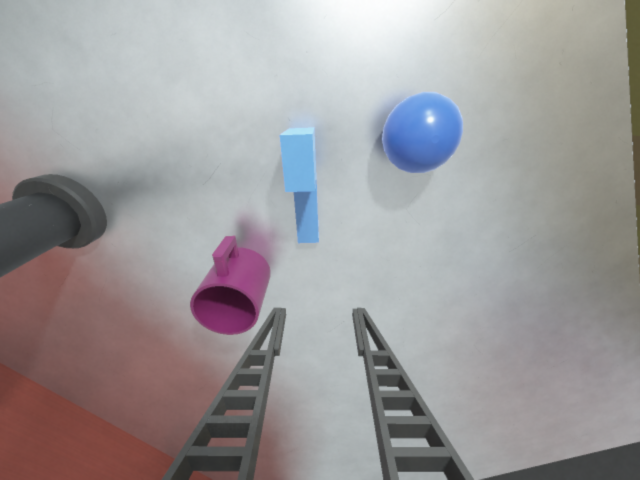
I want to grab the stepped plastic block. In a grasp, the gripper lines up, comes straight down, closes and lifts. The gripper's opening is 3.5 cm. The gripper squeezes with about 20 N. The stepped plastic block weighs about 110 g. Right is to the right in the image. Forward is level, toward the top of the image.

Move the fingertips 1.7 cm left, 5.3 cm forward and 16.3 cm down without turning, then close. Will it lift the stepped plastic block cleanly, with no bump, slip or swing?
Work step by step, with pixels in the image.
Open fingertips: [285, 155] and [320, 156]
Their height above the table: 3.2 cm
Way in: clear.
The fingers overlap it by 4.3 cm from their tips.
Width at the pads: 2.6 cm
Once gripped, the pads press on it head-on.
Weight: about 110 g
Center of mass: [302, 171], 1.6 cm horizontally from the middle of where it's gripped
The pads can hold that.
Answer: Yes

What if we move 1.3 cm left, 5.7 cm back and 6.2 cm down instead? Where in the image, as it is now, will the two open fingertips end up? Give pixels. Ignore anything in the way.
[283, 310] and [324, 310]

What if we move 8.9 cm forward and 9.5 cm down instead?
[294, 119] and [344, 119]

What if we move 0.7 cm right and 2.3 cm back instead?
[301, 341] and [362, 341]

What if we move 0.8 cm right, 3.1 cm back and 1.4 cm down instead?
[304, 332] and [359, 333]

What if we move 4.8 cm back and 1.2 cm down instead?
[292, 353] and [345, 353]

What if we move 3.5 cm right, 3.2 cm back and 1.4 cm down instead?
[346, 333] and [401, 333]

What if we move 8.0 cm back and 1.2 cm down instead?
[295, 382] and [343, 383]

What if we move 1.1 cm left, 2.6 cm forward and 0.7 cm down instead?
[263, 261] and [332, 262]
